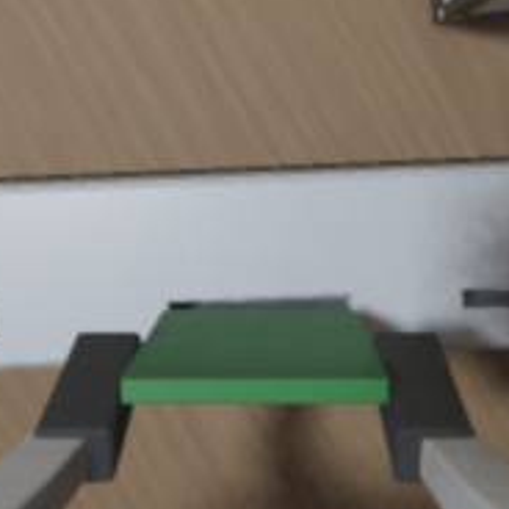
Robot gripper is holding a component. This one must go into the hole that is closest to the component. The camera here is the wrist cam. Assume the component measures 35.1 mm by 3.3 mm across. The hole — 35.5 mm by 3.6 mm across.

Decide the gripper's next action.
Turn the component 2.4° counterclockwise, as seen from its rear end. Then push it straight in.
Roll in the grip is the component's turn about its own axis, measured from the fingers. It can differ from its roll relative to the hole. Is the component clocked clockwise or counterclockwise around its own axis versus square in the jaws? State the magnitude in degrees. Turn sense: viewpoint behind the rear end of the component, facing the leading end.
0.0°
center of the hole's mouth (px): (259,308)
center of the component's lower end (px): (258,319)
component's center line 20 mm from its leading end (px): (257,346)
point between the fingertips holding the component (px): (256,353)
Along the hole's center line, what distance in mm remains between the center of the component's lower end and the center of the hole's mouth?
Unclear when looking along the axis: about 2 to 20 mm. A look from the side would help.
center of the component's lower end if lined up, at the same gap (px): (259,318)
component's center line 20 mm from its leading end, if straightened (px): (257,346)
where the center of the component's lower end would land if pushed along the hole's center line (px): (259,308)
